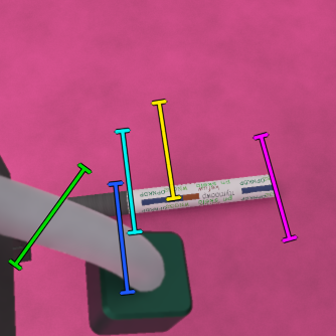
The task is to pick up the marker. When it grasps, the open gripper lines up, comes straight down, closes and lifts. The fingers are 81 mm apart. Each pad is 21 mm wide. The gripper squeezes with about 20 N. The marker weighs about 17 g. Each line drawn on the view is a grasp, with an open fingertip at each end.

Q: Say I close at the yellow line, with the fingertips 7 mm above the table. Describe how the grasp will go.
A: A finger hits the marker on the way in.
